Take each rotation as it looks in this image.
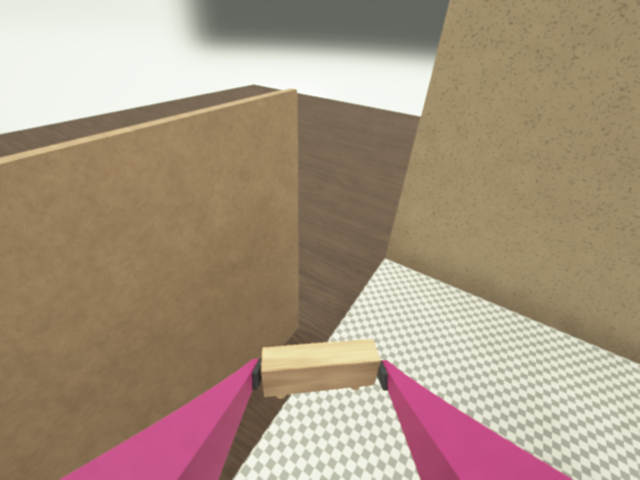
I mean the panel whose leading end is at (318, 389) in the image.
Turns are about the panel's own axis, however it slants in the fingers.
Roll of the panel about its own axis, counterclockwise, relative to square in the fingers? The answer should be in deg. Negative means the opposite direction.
+8
